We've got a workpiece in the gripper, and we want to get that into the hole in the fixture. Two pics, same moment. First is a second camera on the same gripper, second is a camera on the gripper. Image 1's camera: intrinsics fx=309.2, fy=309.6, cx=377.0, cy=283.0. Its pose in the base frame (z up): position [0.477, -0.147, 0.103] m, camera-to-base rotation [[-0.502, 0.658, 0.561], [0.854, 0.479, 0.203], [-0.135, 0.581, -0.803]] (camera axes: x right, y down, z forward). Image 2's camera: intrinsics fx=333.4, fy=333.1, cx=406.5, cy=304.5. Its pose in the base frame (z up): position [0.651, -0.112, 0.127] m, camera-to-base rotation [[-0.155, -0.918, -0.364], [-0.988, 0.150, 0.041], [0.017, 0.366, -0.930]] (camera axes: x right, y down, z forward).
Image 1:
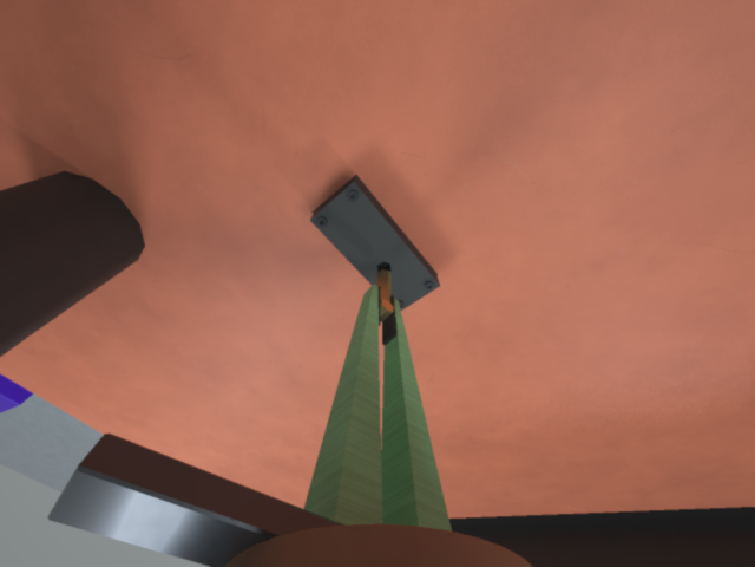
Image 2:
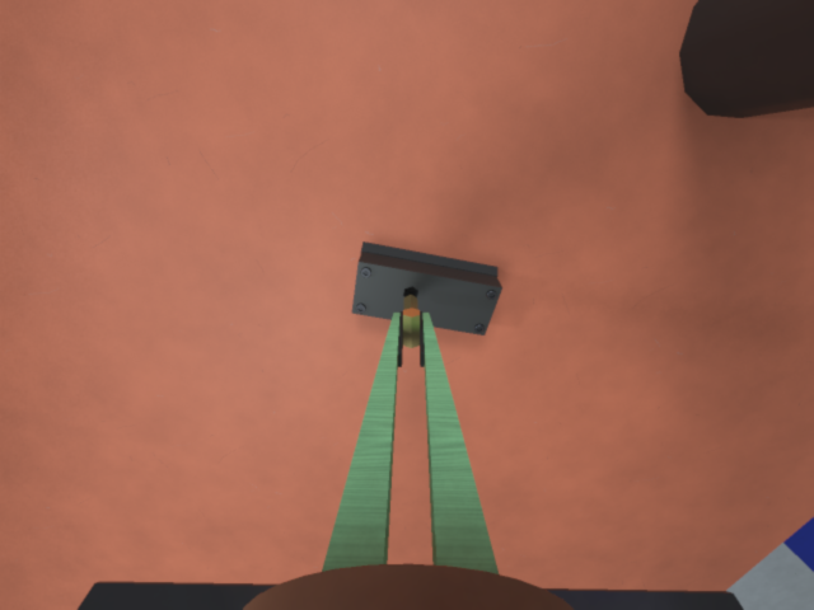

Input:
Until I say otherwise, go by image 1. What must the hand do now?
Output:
Twist the workpiece 11° clockwise, as seen from its rear end. Then slide it straight in.
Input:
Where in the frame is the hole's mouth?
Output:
[384, 268]
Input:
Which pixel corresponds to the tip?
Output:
[384, 275]
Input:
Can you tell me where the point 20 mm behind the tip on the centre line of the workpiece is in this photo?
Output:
[383, 292]
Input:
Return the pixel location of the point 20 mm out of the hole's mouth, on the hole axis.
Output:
[384, 283]
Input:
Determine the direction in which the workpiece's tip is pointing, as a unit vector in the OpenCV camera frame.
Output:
[0.05, -0.52, 0.85]
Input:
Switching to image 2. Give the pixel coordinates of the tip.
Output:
[410, 301]
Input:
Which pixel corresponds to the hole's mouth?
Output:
[410, 293]
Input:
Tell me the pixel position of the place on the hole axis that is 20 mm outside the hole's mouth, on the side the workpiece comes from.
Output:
[410, 310]
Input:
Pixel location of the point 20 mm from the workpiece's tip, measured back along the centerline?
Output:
[411, 317]
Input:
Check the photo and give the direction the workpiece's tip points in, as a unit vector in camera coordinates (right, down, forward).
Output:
[0.00, -0.47, 0.88]
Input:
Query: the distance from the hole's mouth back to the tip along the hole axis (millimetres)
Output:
9.1
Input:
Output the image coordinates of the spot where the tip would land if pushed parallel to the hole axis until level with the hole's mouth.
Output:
[410, 293]
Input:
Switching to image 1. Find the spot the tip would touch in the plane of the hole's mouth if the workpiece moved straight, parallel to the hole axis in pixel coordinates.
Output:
[384, 268]
